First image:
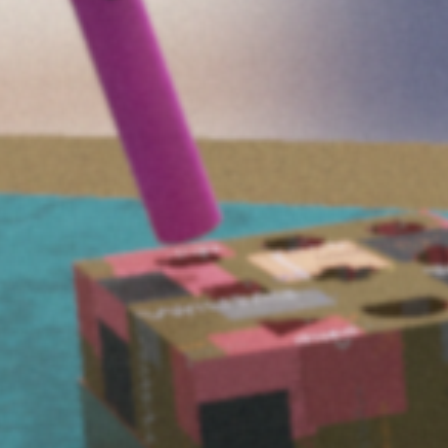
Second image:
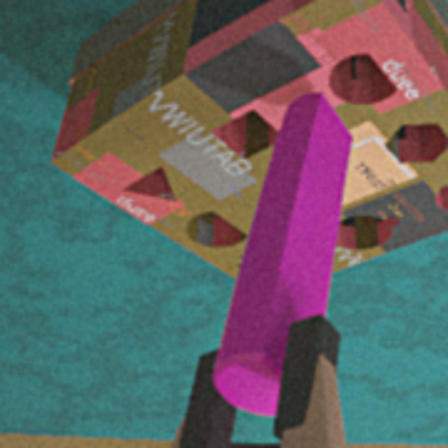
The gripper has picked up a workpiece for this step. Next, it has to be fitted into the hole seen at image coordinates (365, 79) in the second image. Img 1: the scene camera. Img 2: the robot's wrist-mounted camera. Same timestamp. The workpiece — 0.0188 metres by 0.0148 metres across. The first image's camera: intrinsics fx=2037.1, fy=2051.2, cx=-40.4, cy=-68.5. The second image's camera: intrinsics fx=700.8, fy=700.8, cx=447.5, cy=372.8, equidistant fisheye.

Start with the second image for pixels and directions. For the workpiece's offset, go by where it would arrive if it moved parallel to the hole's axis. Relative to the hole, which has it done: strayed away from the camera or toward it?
away

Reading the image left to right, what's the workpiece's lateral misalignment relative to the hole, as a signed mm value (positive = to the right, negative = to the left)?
-11.7 mm

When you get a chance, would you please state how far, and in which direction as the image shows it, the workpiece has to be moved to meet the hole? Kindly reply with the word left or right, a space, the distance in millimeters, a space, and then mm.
right 11.7 mm

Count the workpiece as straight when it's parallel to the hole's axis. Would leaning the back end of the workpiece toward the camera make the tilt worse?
Yes

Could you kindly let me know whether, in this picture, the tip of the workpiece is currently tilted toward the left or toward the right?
The tip is tilted toward the right.

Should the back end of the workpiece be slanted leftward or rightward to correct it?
It should be slanted rightward.
